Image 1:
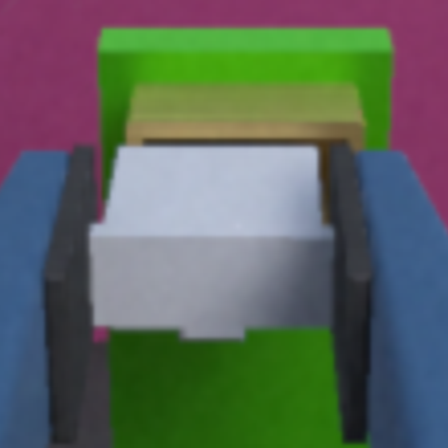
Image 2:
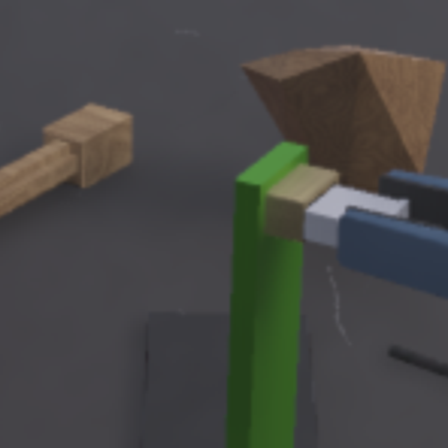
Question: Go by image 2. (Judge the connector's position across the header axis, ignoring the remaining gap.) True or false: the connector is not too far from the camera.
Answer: True
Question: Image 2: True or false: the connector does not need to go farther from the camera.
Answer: False
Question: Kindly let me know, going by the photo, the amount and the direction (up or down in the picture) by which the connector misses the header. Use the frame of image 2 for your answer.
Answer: Down, 1.0 mm
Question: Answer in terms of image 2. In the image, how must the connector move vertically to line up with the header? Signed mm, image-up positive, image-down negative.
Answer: +1.0 mm
